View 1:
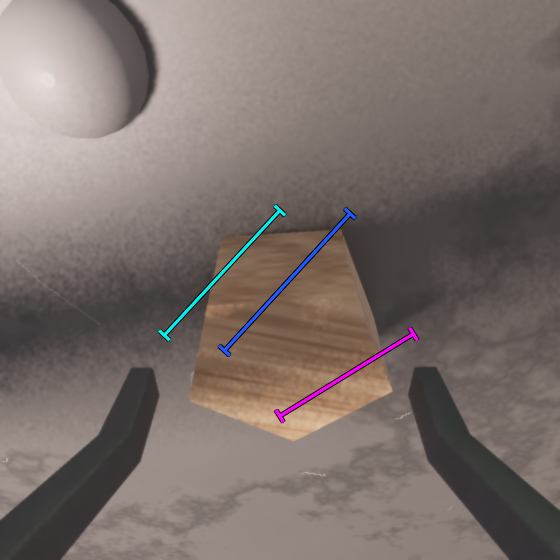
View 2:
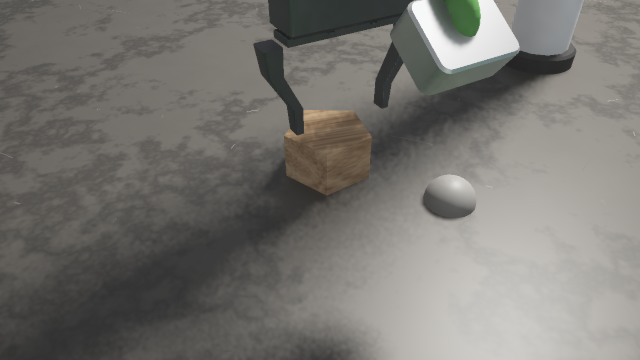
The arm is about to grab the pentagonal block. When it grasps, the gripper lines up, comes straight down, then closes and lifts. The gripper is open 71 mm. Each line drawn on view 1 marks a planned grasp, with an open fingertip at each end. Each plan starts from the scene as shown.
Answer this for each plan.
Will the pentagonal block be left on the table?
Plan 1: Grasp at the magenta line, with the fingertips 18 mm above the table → Yes
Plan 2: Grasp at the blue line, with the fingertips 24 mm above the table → Yes
